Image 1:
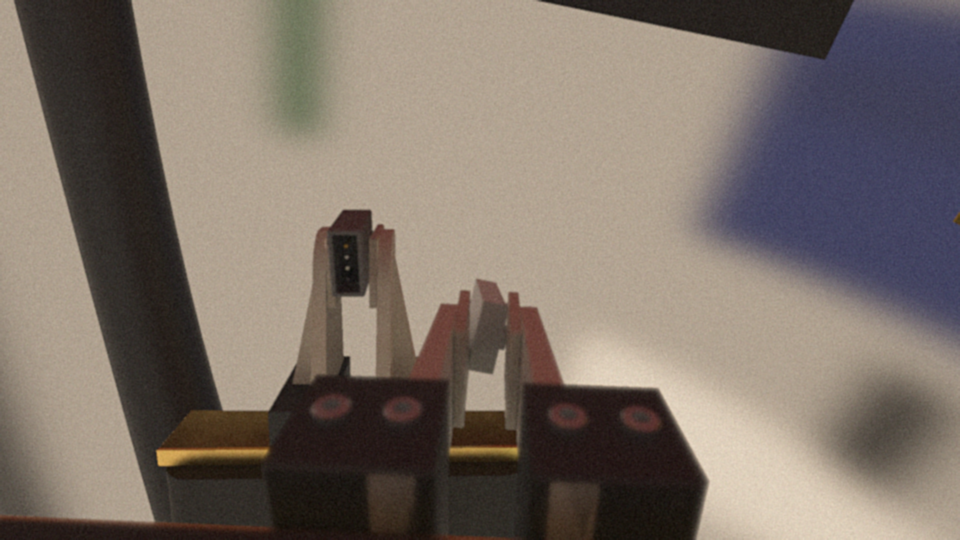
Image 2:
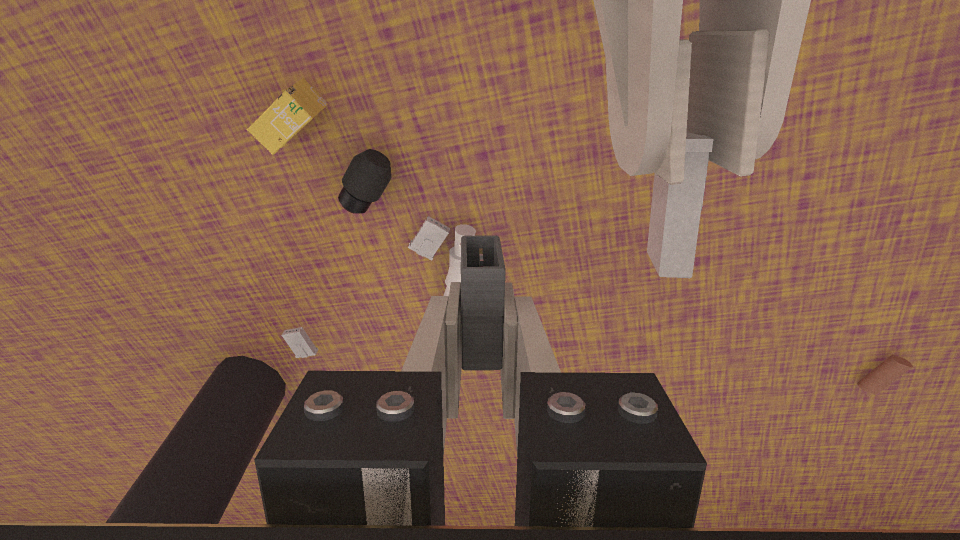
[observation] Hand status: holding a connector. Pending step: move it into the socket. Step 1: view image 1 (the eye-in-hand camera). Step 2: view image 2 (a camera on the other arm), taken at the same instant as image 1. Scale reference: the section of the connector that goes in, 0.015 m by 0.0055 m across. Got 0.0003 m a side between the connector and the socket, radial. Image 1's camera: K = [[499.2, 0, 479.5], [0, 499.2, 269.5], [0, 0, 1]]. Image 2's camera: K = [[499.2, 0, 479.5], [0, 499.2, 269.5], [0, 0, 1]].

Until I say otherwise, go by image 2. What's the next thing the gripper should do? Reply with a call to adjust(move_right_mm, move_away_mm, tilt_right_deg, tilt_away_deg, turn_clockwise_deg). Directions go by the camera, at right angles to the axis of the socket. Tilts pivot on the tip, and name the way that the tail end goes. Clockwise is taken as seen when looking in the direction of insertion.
adjust(-36.1, 3.3, 2, -6, -12)

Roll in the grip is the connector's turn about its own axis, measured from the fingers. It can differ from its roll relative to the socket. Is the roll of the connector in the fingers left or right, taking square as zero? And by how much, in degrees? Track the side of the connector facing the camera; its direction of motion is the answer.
11° left
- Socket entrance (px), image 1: [346, 264]
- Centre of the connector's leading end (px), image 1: [479, 306]
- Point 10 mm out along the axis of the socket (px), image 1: [339, 278]
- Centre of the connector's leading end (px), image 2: [667, 264]
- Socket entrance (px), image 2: [481, 250]
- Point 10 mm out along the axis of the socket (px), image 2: [482, 204]
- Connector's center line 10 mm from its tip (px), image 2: [673, 212]
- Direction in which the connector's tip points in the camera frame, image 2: [0.01, 0.95, 0.32]
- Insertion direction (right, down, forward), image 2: [-0.01, 0.90, 0.43]
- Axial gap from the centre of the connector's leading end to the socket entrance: 1.8 mm
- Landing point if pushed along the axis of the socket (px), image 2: [665, 273]
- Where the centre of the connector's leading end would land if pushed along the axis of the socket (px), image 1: [479, 304]

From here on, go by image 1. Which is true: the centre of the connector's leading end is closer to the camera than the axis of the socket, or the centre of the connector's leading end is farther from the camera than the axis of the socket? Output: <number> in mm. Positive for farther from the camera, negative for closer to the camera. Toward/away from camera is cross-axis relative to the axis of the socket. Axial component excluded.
8.3

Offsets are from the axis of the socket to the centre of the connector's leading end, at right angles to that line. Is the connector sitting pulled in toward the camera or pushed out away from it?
Pushed out away from the camera, 8.3 mm.
